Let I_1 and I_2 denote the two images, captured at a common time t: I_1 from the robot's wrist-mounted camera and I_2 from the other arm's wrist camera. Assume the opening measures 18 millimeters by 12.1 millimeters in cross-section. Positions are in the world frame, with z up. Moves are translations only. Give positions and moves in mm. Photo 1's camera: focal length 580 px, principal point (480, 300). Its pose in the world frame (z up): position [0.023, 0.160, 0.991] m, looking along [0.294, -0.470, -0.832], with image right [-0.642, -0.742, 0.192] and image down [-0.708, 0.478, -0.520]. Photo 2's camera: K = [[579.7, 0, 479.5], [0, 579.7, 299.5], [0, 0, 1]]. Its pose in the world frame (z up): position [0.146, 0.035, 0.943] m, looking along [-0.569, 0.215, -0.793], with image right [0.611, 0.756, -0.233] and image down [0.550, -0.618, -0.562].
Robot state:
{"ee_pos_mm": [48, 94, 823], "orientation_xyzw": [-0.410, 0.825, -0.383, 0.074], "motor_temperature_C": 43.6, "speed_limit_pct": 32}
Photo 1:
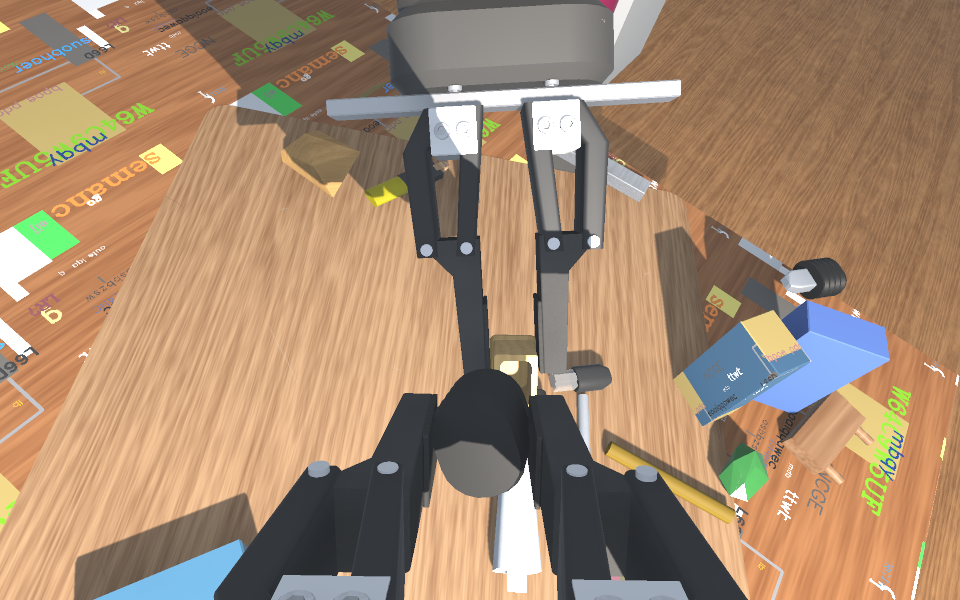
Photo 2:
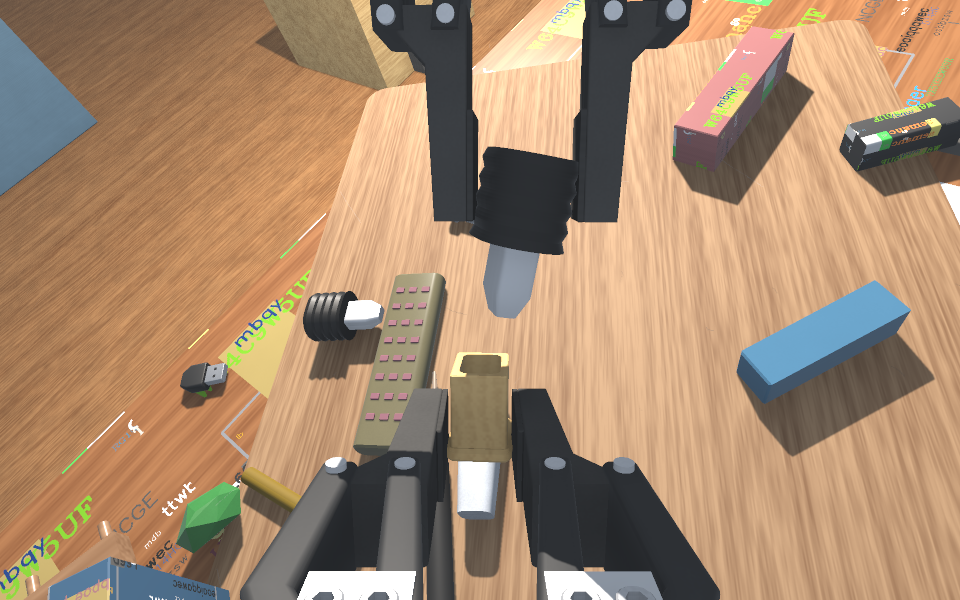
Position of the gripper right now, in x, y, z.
[48, 94, 823]

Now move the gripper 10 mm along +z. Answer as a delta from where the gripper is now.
[0, 0, 10]

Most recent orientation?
[-0.410, 0.825, -0.383, 0.074]

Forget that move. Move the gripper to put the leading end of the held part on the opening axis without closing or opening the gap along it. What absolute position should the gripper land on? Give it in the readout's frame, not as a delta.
[43, 90, 823]
